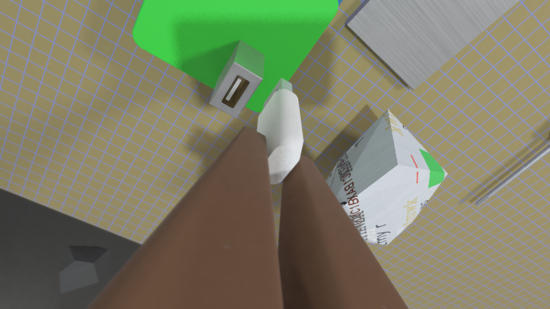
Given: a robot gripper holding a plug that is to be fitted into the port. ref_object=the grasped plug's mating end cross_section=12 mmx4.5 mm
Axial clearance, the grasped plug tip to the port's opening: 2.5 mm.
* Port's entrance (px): (235, 92)

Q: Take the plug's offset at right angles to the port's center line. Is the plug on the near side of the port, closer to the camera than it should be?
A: Yes

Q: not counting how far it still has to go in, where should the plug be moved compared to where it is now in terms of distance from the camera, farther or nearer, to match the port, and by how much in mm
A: farther, 2.5 mm
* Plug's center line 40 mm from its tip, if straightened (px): (278, 161)
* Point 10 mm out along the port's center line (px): (232, 104)
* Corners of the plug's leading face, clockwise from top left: (281, 77), (292, 83), (273, 109), (263, 103)
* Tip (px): (277, 94)

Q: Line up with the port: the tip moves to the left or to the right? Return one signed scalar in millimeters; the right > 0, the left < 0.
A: -15.1

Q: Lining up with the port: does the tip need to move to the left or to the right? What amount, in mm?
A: Left, 15.1 mm
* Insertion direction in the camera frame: [0.00, -0.58, 0.81]

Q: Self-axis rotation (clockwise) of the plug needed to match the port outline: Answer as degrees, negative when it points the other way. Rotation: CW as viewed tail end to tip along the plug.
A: 1
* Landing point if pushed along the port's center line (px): (277, 90)
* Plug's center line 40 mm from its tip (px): (278, 161)
